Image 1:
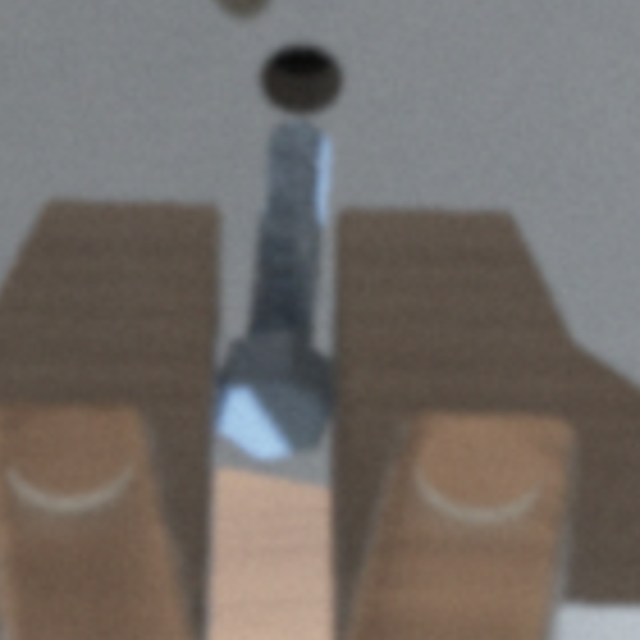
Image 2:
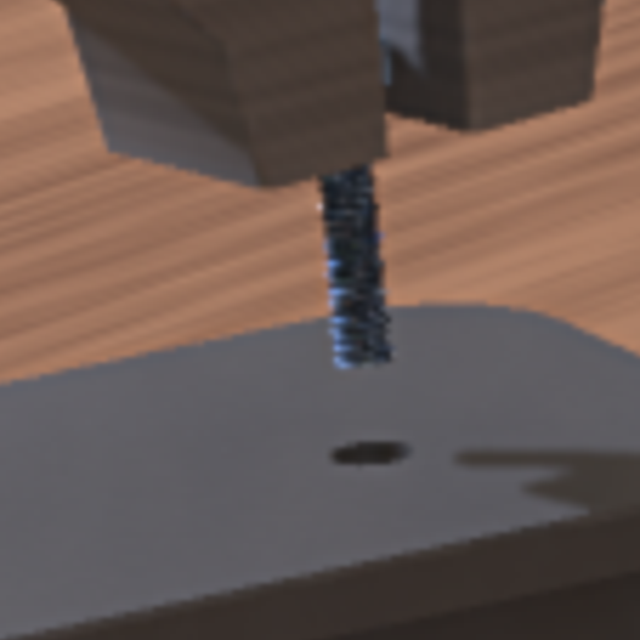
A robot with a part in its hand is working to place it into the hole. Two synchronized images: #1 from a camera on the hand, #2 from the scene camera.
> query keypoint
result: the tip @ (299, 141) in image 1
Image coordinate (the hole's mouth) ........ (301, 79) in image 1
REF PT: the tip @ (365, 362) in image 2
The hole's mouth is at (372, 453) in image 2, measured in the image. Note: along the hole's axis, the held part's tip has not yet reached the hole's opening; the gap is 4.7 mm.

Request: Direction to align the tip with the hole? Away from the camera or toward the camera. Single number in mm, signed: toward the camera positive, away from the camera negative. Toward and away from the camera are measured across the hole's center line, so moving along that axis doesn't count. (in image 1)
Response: 0
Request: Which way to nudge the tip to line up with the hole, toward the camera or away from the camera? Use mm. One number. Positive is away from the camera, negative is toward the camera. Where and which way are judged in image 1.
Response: 0
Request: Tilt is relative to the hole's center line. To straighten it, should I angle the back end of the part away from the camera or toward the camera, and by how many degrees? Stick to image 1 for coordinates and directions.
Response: Toward the camera, 7.3 degrees
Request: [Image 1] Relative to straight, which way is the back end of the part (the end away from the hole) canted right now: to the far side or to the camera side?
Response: Far side
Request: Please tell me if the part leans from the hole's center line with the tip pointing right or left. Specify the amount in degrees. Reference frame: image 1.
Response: Right, 3.7 degrees
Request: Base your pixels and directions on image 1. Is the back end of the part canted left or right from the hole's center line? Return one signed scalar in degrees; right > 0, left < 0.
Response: -3.7
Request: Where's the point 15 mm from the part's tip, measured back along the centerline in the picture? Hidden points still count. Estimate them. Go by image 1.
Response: (274, 393)
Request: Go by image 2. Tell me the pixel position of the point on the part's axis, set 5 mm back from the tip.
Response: (355, 264)
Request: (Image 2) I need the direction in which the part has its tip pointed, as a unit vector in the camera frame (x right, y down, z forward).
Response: [0.13, 0.98, 0.16]
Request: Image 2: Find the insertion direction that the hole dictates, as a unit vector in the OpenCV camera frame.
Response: [0.12, 0.95, 0.30]
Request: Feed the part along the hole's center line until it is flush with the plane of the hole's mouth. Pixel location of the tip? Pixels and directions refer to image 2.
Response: (371, 452)
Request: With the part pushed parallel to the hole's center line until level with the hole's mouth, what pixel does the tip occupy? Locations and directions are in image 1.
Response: (299, 82)
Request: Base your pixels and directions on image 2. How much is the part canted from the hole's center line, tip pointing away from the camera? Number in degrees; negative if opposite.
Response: -8.0
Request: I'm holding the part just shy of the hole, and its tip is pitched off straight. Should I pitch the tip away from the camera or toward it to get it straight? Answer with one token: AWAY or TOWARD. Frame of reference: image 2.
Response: AWAY
